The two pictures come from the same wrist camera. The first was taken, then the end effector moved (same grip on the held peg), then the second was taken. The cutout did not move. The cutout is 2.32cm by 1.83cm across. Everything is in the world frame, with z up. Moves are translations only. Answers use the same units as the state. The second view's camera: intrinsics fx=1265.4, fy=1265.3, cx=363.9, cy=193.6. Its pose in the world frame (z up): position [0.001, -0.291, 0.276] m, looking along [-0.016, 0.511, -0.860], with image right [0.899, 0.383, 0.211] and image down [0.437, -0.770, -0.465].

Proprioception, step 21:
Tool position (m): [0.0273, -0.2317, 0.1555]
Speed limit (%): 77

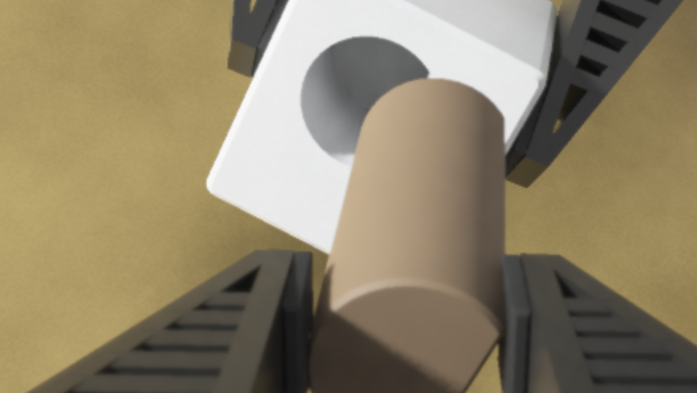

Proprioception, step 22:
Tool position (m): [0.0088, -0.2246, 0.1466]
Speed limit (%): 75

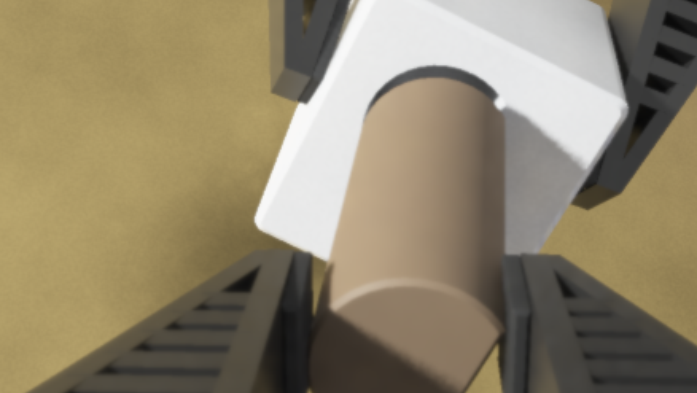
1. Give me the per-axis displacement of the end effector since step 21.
[-0.0185, 0.0071, -0.0089]

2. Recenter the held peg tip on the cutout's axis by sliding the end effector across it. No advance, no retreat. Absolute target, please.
[0.0088, -0.2246, 0.1466]
